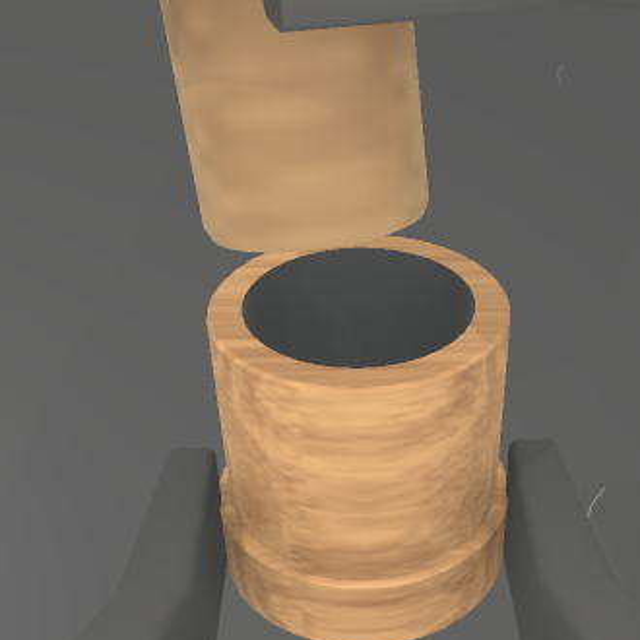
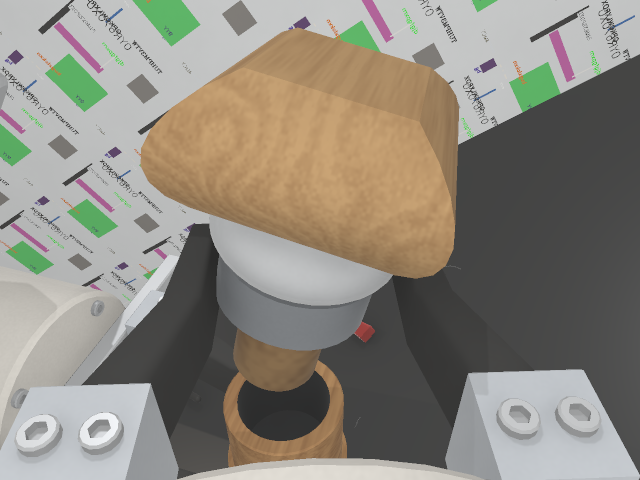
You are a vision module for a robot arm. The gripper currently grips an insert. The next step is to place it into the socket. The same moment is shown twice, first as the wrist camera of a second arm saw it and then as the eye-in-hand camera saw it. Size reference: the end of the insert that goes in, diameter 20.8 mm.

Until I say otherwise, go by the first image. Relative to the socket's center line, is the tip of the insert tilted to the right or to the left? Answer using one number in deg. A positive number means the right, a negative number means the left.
5
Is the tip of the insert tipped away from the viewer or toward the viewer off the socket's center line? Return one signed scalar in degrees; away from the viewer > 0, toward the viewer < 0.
-12
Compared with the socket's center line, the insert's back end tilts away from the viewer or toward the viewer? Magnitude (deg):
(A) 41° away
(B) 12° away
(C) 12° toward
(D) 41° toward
B
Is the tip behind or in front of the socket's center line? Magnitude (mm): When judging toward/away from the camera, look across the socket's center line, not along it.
in front, 3.1 mm
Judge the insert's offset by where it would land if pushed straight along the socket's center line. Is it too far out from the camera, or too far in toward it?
Too far in toward the camera, 3.1 mm.
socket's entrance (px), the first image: (358, 302)
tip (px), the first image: (317, 220)
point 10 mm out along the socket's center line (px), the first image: (356, 210)
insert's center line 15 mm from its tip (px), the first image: (293, 46)
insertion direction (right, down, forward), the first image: [0.01, 0.77, 0.64]
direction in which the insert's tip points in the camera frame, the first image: [0.11, 0.88, 0.46]
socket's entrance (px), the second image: (283, 398)
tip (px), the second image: (274, 358)
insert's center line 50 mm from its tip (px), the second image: (318, 189)
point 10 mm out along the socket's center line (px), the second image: (281, 373)
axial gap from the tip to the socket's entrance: 10.6 mm
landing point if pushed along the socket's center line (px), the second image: (276, 384)
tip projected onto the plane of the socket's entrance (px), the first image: (323, 319)
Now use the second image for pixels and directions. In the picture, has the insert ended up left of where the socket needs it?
Yes
